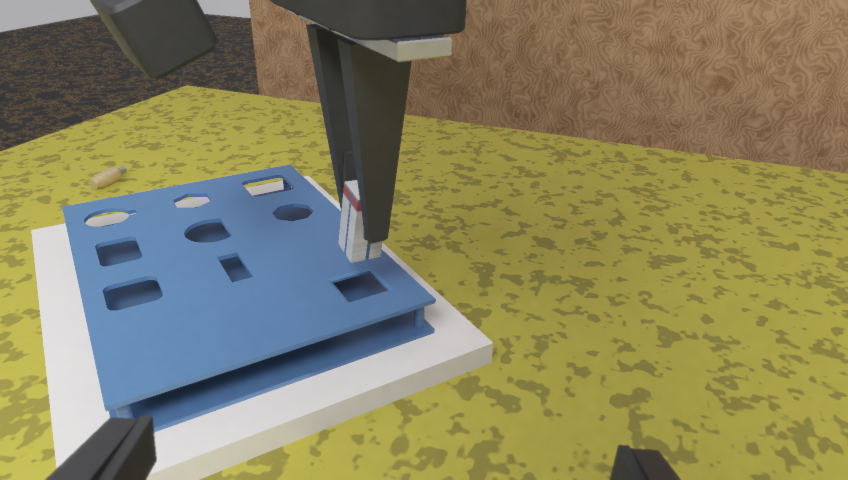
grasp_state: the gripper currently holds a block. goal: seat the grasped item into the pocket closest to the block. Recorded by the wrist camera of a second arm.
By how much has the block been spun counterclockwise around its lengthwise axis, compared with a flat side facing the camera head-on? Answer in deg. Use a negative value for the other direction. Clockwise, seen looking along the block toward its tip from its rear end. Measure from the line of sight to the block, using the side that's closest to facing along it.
28
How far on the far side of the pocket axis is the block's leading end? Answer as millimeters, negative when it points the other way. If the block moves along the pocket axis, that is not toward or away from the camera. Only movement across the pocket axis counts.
-5
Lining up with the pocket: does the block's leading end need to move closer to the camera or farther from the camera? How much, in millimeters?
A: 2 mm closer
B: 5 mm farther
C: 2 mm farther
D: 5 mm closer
B
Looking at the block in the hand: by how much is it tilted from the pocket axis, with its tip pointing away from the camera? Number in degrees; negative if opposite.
9
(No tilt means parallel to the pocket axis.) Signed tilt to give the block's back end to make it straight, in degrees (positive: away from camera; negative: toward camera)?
+9°
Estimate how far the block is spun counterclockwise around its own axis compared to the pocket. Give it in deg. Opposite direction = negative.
-2
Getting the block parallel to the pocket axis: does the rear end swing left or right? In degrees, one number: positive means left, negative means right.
7
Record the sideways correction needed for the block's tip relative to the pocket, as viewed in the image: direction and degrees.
Right, 7°
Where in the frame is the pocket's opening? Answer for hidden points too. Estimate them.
[359, 283]
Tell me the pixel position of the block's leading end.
[359, 250]
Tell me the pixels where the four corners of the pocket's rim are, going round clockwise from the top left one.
[331, 279], [369, 268], [388, 288], [349, 300]
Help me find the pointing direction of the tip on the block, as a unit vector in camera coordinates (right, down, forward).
[-0.16, 0.79, 0.60]
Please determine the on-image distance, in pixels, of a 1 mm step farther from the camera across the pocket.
1.1
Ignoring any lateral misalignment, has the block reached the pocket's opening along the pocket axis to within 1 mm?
no
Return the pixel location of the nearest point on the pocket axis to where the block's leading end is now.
[358, 245]
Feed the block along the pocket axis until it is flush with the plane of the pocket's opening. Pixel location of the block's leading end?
[360, 289]
